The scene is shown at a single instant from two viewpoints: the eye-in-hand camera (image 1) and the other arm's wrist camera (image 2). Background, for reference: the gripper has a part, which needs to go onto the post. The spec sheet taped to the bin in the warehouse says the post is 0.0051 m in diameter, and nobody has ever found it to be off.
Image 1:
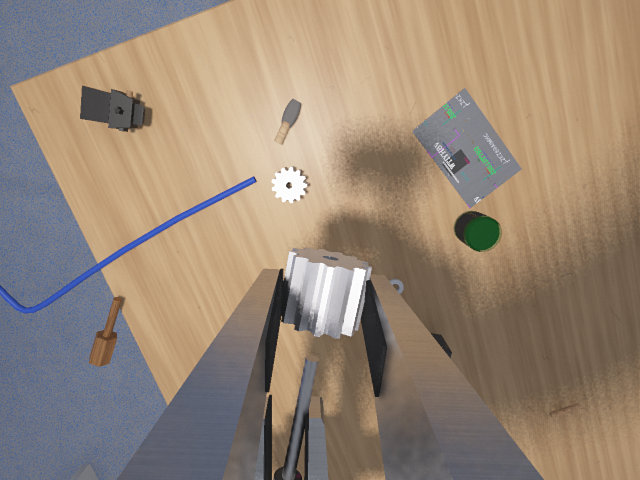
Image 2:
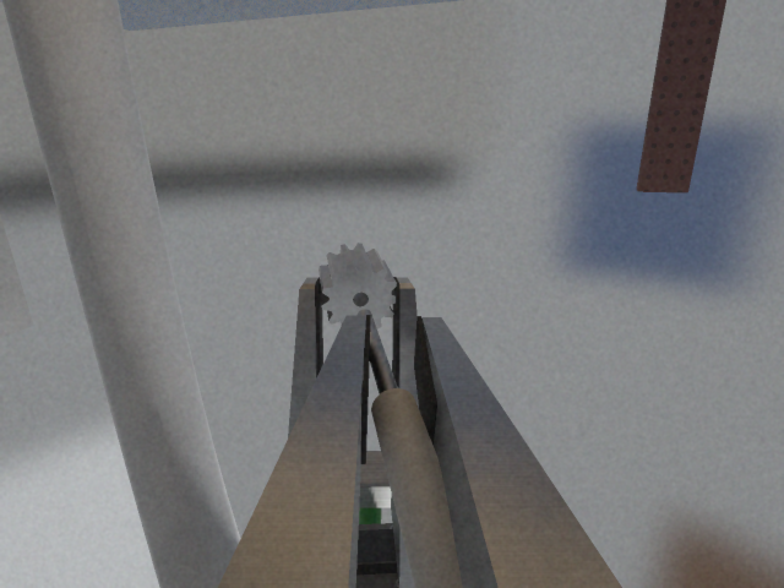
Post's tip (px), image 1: [312, 358]
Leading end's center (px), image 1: [318, 320]
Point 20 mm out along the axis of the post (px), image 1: [323, 306]
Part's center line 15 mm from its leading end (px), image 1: [326, 280]
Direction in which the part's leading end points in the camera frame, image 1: [-0.19, 0.97, 0.15]
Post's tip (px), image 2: [364, 315]
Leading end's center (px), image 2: [360, 299]
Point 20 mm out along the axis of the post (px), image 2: [356, 291]
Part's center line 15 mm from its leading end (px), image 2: [355, 283]
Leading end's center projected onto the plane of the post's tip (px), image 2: [366, 318]
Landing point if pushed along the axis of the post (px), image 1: [310, 359]
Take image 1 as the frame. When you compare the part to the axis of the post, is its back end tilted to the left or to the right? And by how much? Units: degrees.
0 degrees
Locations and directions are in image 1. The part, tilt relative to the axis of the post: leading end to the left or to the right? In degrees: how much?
0 degrees
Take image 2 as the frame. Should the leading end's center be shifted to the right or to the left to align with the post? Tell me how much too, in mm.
Left, 0.6 mm
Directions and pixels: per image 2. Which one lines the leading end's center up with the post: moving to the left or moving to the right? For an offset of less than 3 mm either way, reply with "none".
none
